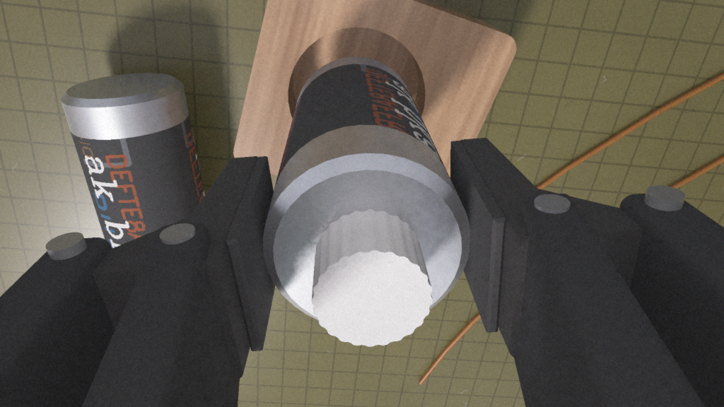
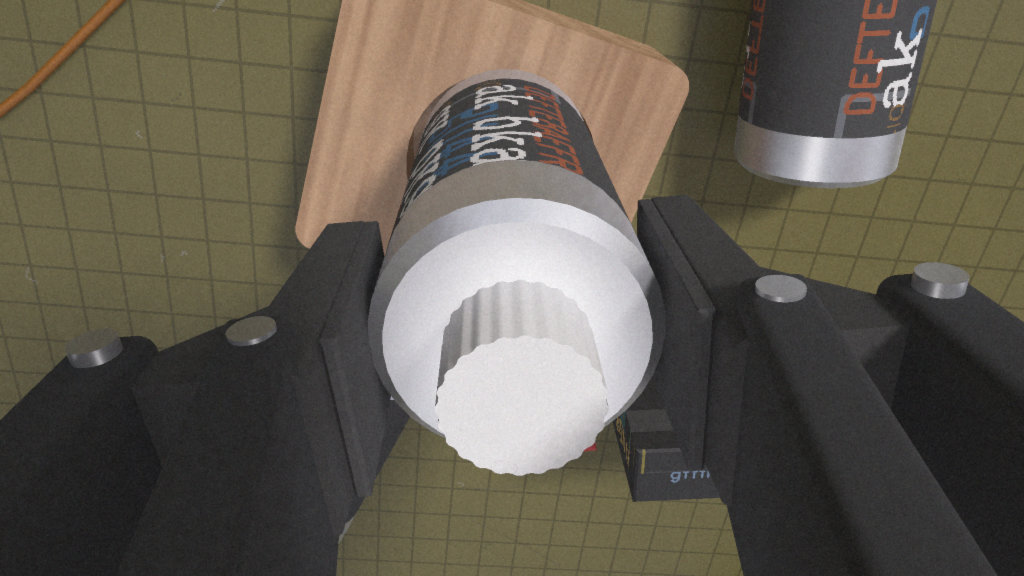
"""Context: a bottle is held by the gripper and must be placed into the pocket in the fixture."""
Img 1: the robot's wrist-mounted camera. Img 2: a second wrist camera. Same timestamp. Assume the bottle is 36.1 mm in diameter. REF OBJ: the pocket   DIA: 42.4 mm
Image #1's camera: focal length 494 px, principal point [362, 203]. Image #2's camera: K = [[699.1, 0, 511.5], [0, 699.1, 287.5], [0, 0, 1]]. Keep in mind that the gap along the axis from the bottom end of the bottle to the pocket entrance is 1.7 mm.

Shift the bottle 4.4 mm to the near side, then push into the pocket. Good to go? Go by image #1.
Yes. It's already straight, so go ahead.
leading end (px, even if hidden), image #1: [354, 114]
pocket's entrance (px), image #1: [357, 99]
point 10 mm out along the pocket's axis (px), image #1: [358, 108]
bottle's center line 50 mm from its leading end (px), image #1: [361, 184]
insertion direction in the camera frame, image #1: [-0.04, -0.47, 0.88]
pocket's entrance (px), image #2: [501, 169]
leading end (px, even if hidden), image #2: [505, 152]
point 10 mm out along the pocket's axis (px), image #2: [502, 185]
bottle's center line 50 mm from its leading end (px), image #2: [511, 248]
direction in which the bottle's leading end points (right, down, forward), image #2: [-0.03, -0.47, 0.88]
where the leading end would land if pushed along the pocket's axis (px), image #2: [505, 150]
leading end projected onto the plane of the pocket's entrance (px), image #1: [354, 113]

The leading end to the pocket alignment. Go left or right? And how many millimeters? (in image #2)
left, 1.0 mm

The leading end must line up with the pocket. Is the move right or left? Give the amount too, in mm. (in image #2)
left, 1.0 mm

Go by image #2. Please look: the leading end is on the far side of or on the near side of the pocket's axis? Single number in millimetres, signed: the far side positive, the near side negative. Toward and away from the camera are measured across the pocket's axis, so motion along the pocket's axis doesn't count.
-4.4

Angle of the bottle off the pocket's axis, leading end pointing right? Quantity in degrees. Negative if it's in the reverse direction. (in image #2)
0.3
